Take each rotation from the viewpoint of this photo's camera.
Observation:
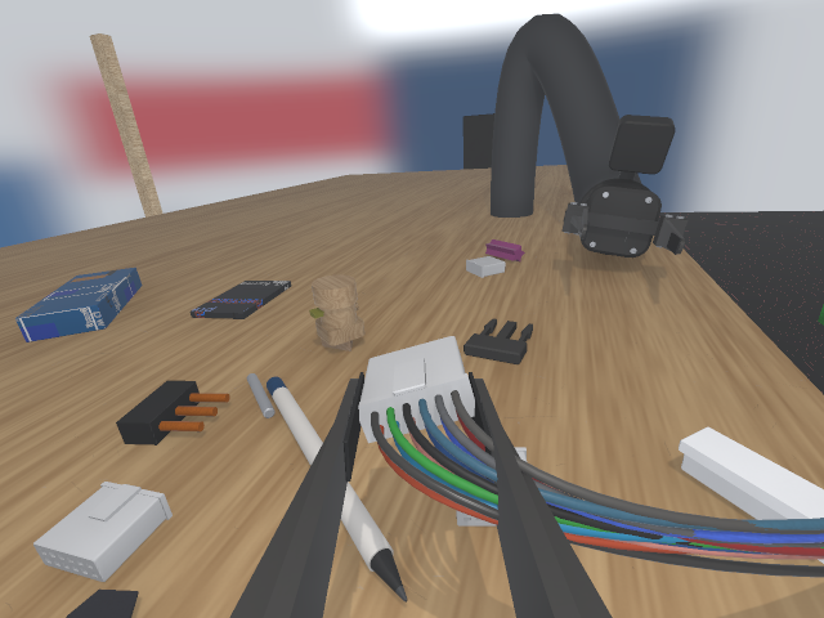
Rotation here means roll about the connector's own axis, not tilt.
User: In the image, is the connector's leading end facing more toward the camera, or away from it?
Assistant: Away
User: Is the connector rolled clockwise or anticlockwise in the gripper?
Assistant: Anticlockwise
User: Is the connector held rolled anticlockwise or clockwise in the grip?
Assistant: Anticlockwise
